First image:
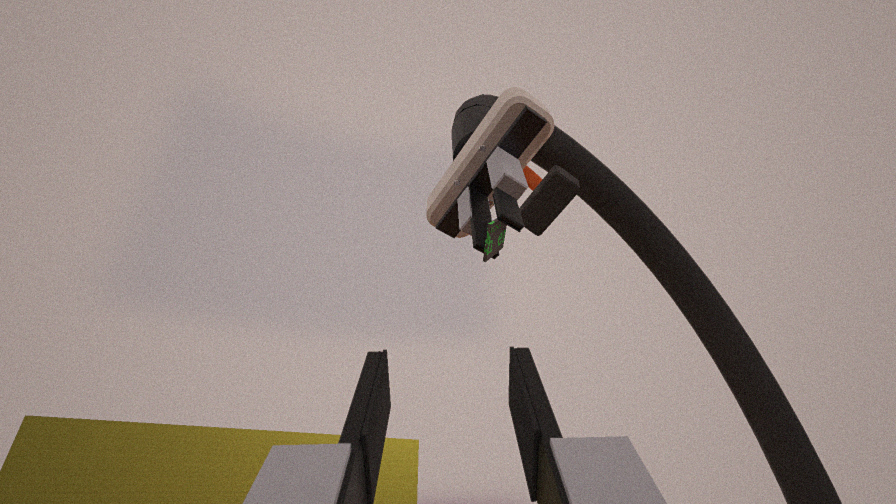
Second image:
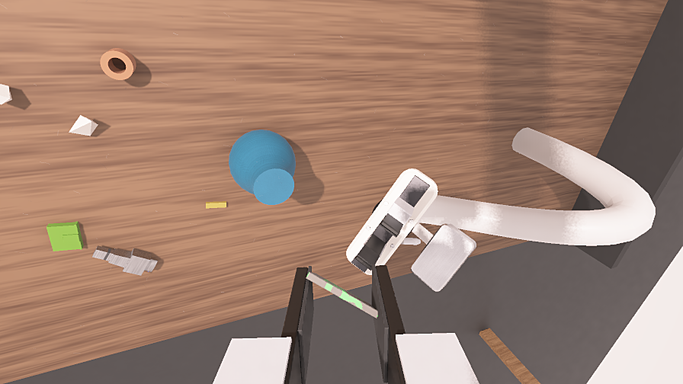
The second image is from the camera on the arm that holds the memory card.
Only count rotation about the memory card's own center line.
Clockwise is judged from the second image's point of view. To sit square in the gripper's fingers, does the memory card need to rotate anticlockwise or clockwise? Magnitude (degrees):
30° anticlockwise
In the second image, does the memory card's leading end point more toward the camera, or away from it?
Away
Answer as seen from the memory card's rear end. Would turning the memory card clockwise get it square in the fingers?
No
